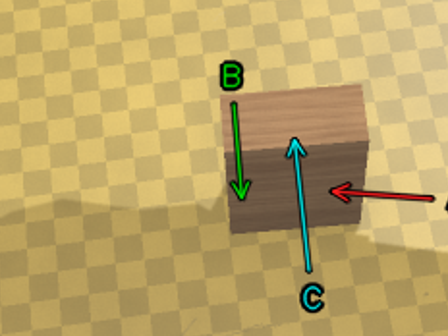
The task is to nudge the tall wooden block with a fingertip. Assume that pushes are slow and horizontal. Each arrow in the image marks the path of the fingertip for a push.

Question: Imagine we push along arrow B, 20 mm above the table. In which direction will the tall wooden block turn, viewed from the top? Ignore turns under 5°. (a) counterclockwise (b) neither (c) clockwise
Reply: a
